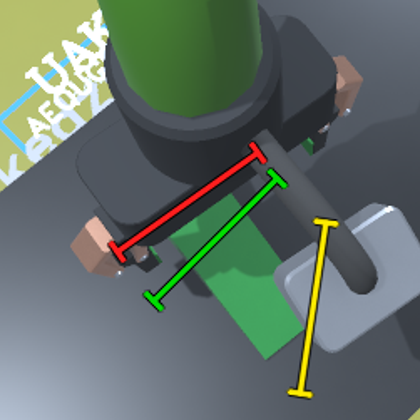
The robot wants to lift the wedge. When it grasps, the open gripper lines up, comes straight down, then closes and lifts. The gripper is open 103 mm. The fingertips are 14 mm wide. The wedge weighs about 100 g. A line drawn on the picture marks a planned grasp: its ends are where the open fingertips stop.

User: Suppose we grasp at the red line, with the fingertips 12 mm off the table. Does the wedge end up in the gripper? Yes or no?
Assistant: Yes
